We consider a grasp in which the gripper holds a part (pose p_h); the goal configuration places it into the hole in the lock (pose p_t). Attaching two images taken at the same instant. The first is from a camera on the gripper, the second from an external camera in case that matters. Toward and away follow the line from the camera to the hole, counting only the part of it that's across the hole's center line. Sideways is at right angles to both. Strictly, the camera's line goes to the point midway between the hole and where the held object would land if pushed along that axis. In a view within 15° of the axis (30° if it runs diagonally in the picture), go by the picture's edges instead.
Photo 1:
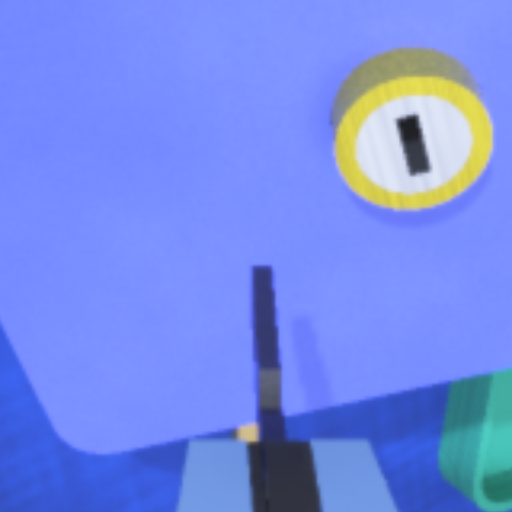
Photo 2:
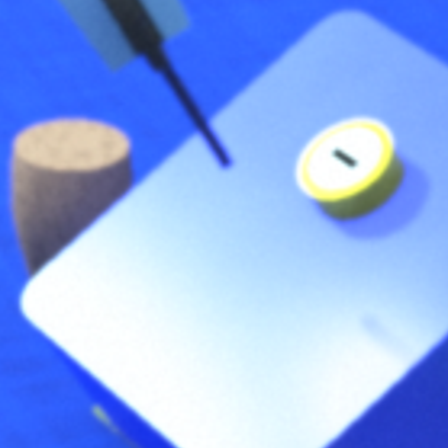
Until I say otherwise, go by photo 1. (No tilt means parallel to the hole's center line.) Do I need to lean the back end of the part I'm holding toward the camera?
Yes.
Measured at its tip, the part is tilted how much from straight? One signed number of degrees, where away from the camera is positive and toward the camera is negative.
-2.0°
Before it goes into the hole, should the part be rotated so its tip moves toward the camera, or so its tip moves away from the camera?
It should be rotated so its tip moves away from the camera.
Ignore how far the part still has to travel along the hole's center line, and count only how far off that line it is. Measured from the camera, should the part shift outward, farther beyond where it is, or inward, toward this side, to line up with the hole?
Inward
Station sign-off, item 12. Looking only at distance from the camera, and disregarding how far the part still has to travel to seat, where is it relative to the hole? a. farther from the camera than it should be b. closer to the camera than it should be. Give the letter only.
a
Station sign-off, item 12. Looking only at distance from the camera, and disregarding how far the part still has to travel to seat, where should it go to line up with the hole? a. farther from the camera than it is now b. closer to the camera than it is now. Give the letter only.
b
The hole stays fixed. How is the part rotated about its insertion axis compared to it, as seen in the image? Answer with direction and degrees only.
clockwise 17.2 degrees
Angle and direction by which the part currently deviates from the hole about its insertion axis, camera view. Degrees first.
17.2° clockwise
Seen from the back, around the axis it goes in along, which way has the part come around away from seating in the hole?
Clockwise
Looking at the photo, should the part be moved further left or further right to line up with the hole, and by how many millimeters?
Further right, 20 mm
